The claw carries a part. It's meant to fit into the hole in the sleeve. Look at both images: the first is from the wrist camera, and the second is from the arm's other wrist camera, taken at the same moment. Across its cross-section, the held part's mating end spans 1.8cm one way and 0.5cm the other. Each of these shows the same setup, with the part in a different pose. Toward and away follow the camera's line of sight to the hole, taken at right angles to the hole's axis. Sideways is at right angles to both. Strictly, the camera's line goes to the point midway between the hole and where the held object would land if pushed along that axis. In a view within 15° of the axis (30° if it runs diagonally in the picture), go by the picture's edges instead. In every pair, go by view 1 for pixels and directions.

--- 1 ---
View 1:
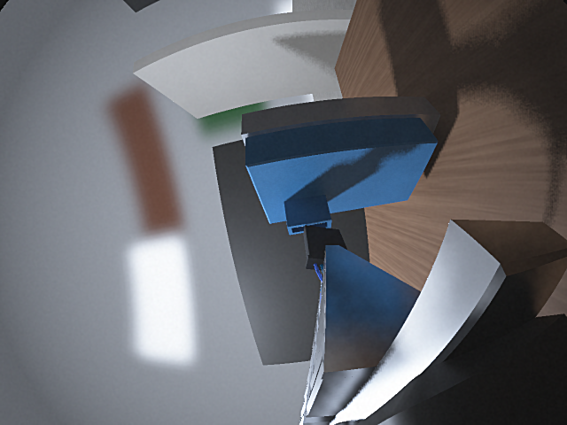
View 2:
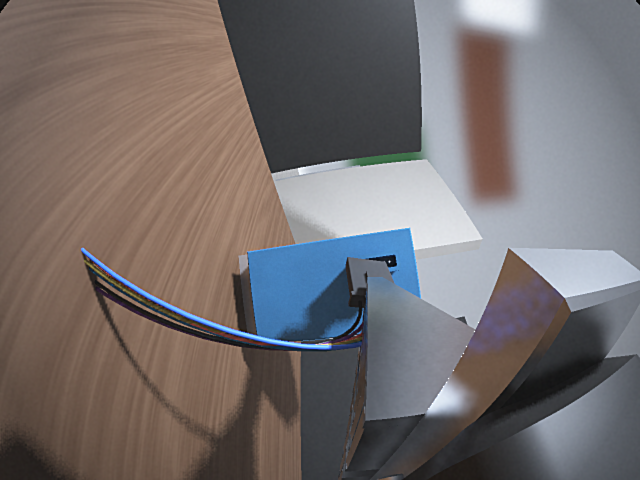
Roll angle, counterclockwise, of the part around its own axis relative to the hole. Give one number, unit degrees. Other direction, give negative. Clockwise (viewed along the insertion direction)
-18
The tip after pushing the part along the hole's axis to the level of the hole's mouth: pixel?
[320, 226]
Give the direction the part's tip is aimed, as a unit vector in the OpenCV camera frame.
[0.00, -0.45, 0.89]

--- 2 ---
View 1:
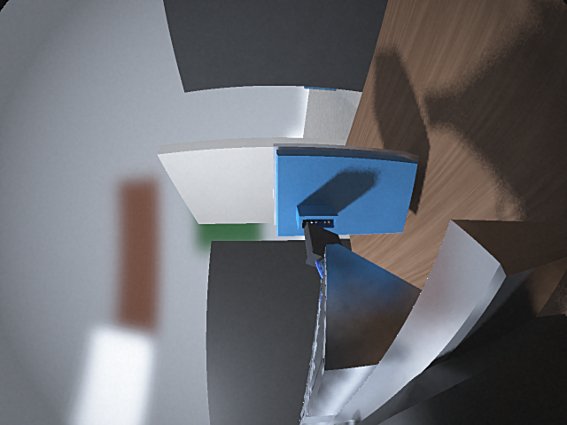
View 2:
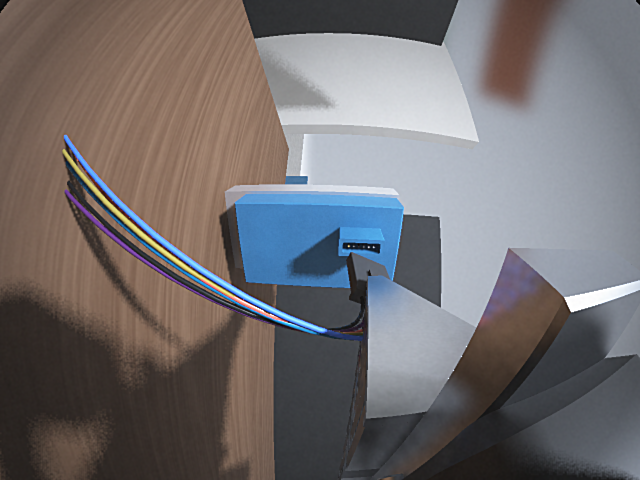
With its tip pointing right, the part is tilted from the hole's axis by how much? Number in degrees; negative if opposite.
3
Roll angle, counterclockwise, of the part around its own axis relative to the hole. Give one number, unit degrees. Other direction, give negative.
-24
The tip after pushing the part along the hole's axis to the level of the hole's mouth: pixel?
[316, 221]
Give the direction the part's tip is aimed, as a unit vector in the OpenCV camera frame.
[0.00, -0.44, 0.90]

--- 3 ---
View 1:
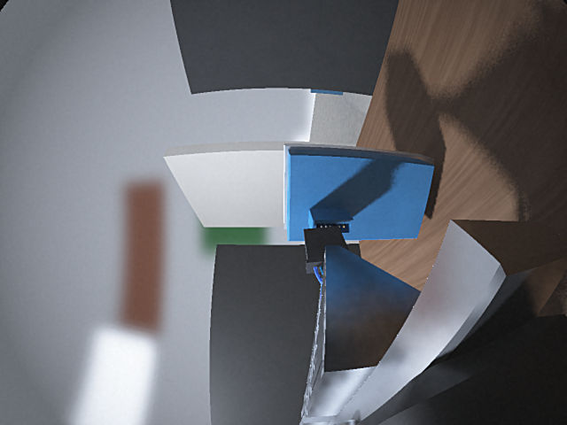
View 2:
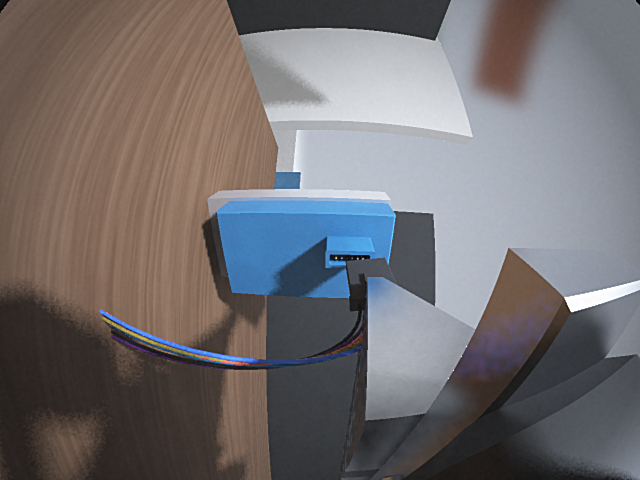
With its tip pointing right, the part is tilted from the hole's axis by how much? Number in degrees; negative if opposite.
2
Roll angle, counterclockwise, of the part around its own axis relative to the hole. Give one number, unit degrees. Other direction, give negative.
6
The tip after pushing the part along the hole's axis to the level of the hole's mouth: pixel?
[320, 228]
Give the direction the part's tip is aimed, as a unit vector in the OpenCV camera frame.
[0.00, -0.45, 0.89]

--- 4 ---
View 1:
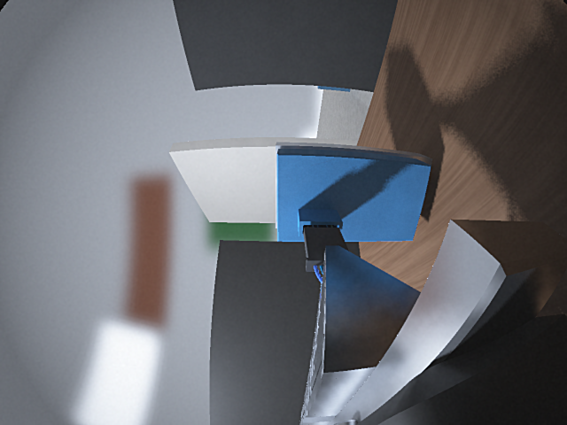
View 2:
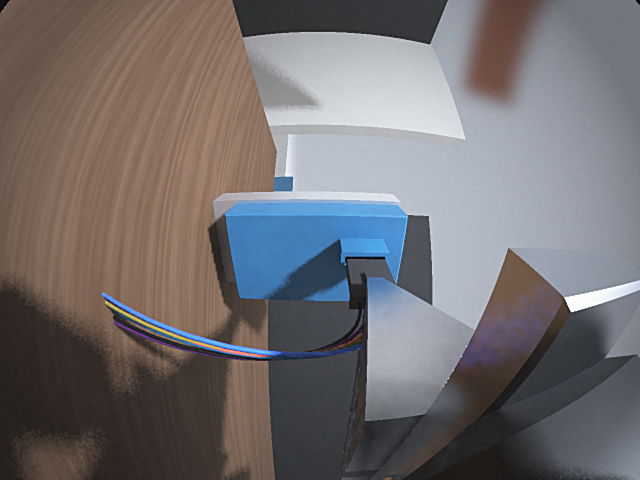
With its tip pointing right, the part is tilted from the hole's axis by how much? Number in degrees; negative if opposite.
0
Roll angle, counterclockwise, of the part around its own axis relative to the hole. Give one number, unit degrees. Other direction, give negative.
0
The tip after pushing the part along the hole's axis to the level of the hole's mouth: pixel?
[320, 229]
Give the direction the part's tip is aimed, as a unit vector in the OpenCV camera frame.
[0.00, -0.45, 0.89]

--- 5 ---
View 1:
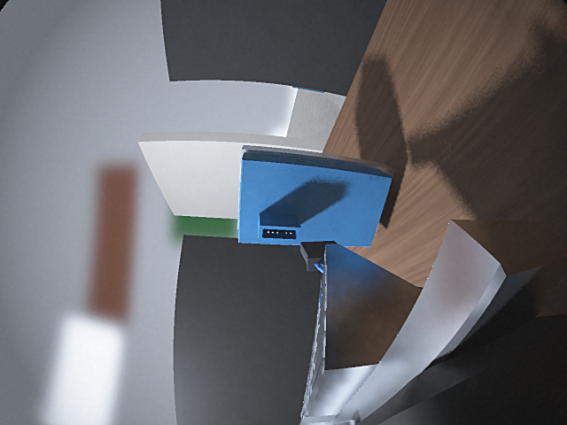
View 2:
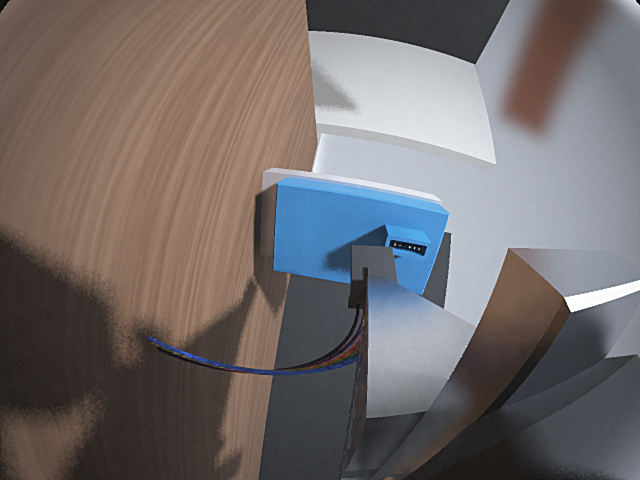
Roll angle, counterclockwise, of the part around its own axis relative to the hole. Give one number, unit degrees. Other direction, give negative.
6
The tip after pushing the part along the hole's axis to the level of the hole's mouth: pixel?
[313, 236]
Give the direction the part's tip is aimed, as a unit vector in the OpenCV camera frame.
[-0.07, -0.14, 0.99]
